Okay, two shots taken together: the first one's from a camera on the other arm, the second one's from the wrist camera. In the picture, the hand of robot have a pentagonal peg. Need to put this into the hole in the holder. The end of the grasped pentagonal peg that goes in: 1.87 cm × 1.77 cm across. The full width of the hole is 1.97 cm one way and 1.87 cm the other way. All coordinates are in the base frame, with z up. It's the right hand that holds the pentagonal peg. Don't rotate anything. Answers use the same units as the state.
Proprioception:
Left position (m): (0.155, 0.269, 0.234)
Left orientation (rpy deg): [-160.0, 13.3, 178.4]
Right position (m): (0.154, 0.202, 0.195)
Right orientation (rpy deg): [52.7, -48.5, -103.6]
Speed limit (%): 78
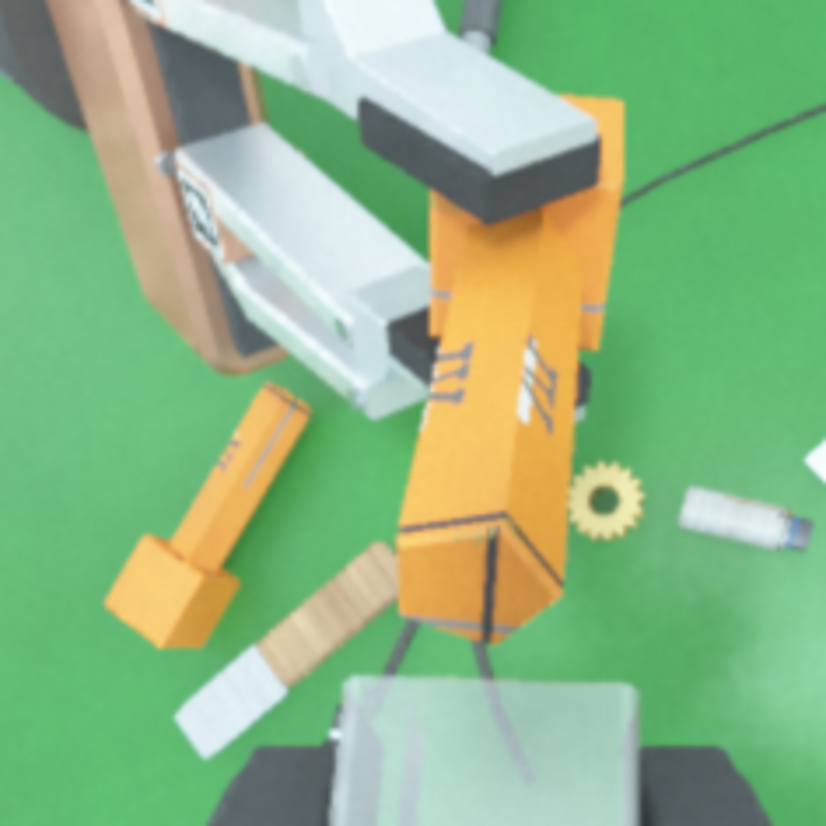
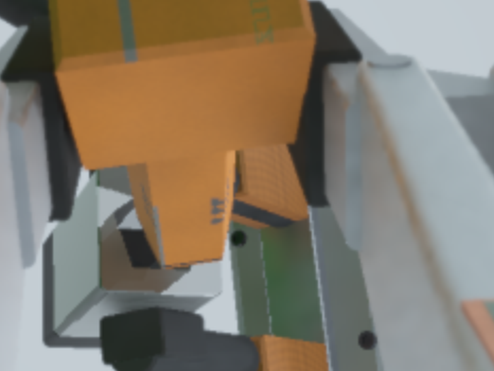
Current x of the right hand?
0.154
